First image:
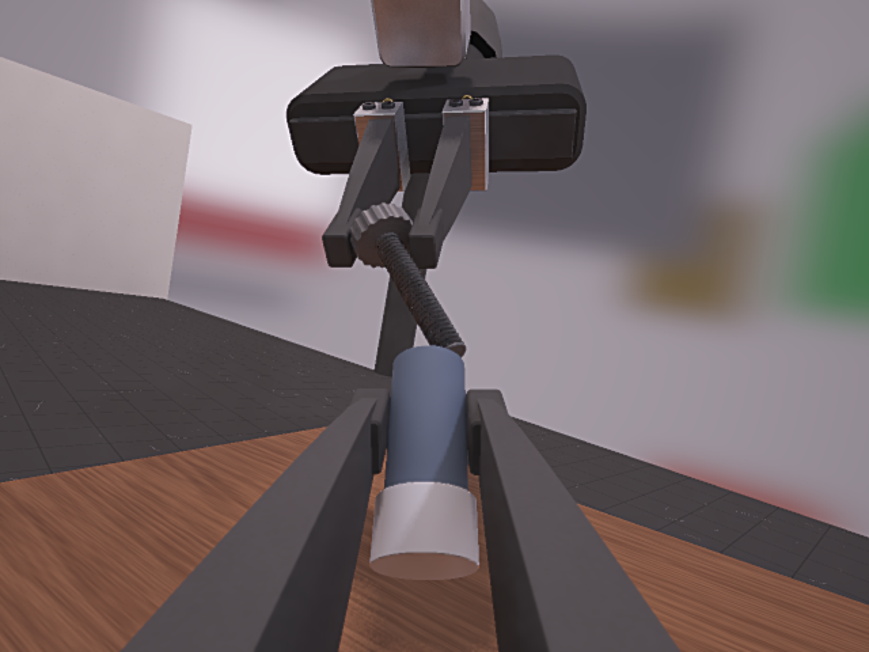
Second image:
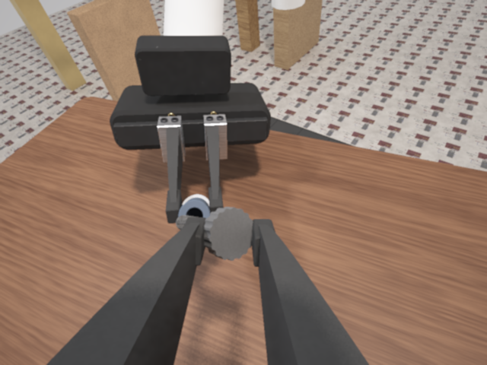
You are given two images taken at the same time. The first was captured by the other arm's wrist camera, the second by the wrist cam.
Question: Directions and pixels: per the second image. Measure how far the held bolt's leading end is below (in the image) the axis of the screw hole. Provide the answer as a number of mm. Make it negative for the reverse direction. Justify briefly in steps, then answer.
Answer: Tip at (183,222), screw hole at (194,215)
Gap along the axis ≈ 4.9 mm
Pushed straight in, it lands at (183,221)
Its miss has a component of 5.5 px down in the image
Scale that way ≈ 1.89 px/mm
Offset = 5.5 / 1.89 = 2.9 mm
Answer: 2.9
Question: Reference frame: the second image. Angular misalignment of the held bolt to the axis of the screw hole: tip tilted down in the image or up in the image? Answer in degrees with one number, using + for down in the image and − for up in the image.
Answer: 2
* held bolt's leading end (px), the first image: (453,355)
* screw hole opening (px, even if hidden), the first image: (428,365)
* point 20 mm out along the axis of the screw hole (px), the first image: (430,301)
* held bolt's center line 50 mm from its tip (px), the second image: (232,233)
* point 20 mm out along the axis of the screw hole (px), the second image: (192,220)
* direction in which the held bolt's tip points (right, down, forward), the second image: [-0.54, 0.04, 0.84]
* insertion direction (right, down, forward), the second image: [-0.13, 0.01, 0.99]
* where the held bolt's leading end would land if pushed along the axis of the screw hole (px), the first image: (453,371)
